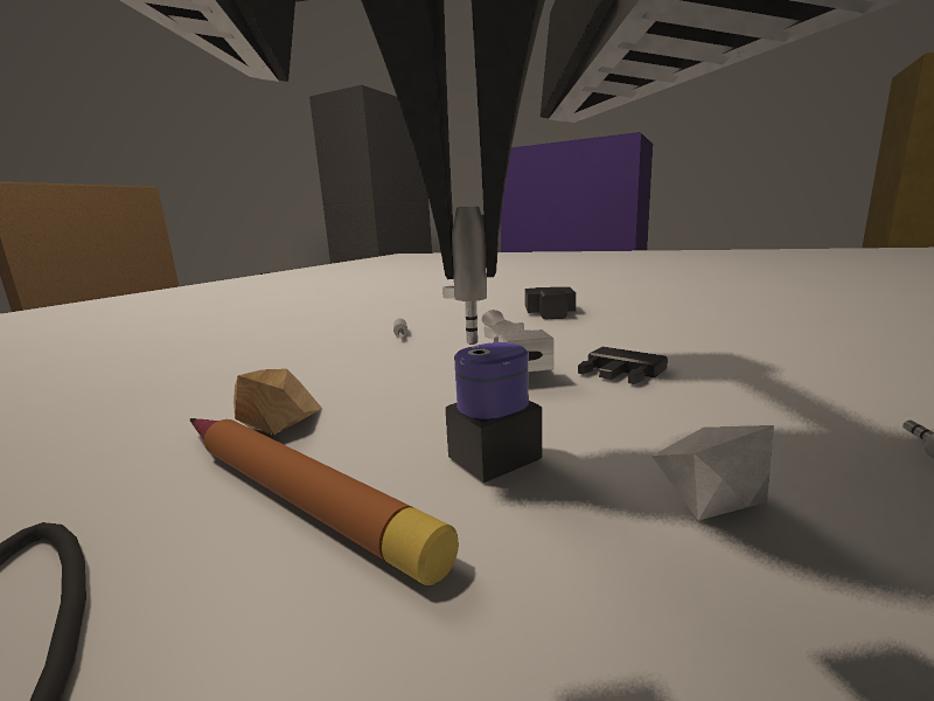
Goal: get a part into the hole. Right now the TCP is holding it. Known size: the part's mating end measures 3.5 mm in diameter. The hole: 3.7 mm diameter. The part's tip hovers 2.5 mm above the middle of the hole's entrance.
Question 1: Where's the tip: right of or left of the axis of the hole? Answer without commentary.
Left

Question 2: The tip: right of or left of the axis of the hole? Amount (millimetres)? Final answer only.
1.9 mm left

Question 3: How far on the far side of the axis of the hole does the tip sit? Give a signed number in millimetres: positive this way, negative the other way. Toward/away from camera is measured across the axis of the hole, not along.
1.4

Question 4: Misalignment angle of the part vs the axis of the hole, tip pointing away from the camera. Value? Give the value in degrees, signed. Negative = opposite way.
2

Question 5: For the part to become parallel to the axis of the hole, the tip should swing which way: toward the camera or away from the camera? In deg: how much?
2 degrees toward

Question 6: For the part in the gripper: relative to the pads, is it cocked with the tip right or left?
Left

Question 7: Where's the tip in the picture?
(472, 343)

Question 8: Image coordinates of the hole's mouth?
(479, 352)

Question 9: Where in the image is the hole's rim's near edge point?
(479, 354)

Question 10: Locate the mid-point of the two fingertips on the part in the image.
(471, 277)

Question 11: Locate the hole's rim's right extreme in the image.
(485, 352)

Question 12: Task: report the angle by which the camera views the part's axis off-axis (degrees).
73

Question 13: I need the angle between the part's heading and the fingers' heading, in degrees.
4

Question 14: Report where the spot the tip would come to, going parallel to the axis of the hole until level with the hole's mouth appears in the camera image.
(472, 351)
